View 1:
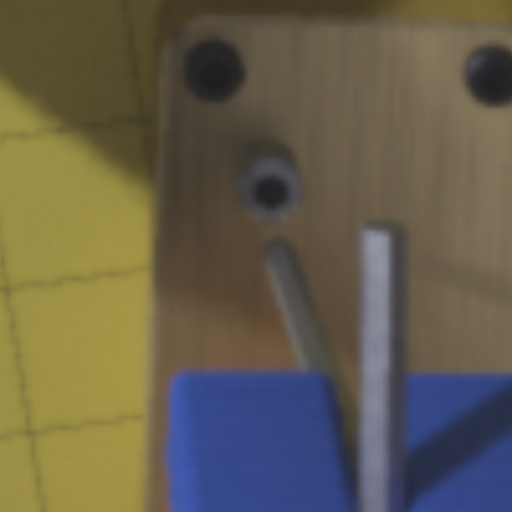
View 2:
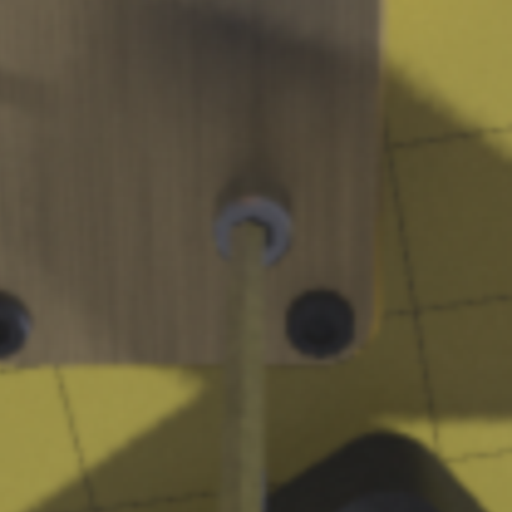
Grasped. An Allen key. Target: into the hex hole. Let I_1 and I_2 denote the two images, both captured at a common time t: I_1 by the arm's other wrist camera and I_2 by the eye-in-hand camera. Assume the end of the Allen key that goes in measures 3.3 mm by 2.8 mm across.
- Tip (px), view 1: (278, 251)
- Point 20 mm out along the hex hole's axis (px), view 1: (296, 302)
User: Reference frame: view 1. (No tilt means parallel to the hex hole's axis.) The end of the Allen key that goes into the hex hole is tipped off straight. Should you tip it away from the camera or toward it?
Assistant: toward
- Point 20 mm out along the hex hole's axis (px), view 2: (245, 364)
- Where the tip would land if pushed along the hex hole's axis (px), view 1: (271, 221)
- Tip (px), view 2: (247, 234)
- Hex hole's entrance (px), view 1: (271, 192)
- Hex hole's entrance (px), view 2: (252, 236)
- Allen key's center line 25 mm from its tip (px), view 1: (312, 347)
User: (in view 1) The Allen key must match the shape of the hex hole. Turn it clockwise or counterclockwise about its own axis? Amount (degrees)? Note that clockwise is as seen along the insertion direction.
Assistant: Unclear from this view: probably between 12° clockwise and 22° counterclockwise. A closer look or another angle would help.
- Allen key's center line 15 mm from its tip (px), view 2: (244, 366)
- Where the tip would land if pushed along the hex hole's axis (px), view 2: (249, 202)
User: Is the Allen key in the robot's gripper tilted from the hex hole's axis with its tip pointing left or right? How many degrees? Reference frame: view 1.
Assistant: Left, 3°
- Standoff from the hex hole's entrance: 6 mm
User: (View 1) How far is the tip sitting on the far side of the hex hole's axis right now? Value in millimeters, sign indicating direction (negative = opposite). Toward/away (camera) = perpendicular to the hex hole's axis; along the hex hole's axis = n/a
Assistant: 3
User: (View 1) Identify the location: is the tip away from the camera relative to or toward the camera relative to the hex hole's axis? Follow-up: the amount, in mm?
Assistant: Away, 3 mm
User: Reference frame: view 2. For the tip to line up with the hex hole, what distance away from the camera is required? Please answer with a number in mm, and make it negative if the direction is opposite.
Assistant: 3
